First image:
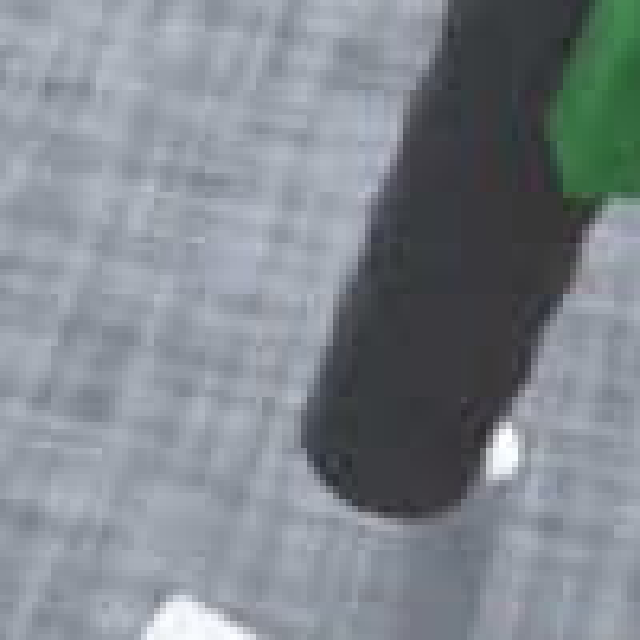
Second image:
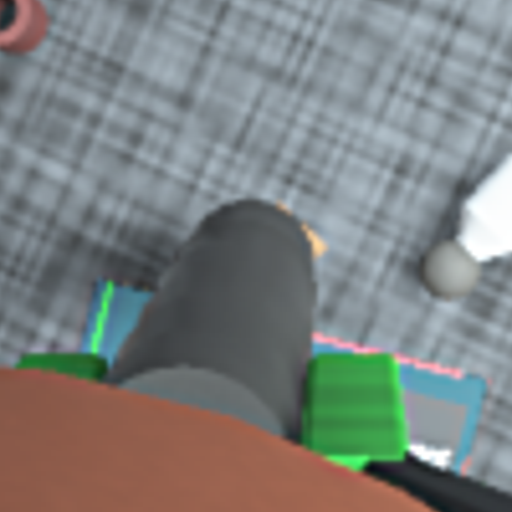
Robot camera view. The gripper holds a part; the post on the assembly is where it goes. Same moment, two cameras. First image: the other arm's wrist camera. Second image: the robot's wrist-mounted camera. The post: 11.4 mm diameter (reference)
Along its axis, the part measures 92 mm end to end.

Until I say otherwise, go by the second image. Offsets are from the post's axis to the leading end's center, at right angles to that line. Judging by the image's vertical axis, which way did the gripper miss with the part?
Up
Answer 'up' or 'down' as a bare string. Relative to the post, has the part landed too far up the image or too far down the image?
up
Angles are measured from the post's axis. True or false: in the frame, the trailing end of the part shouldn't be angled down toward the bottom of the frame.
True
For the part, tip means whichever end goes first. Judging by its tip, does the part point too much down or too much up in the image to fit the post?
up
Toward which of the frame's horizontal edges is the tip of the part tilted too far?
Toward the top edge
